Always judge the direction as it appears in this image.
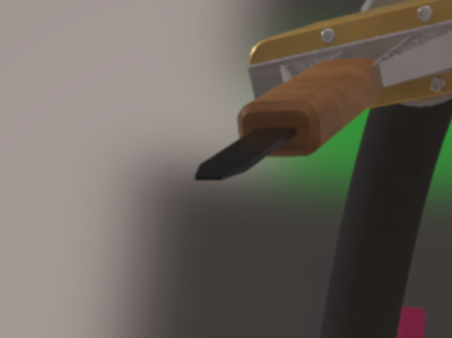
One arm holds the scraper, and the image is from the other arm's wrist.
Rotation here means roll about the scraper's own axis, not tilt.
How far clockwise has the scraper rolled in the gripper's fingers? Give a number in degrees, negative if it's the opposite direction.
9
